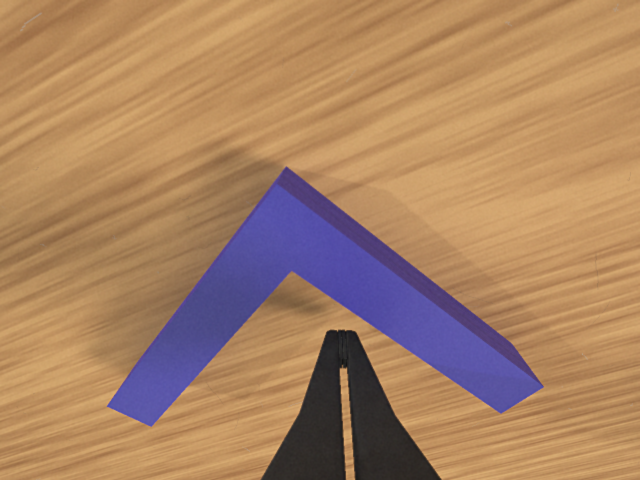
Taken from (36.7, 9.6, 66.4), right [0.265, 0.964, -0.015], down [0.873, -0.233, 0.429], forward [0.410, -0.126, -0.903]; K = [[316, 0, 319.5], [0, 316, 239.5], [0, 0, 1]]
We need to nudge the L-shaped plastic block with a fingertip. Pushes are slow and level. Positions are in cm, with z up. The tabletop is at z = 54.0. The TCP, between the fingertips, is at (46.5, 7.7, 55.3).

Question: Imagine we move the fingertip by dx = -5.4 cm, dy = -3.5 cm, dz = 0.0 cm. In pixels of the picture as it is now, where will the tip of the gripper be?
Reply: (221, 248)

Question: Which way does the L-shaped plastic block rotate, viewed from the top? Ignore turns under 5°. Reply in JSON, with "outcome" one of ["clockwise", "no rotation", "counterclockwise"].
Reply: {"outcome": "no rotation"}

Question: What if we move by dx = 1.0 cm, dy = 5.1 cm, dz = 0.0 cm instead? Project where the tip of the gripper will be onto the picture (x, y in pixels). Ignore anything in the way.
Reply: (458, 328)

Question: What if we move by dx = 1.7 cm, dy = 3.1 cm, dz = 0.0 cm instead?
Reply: (415, 347)

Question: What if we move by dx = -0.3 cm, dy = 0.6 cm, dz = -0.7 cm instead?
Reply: (350, 315)
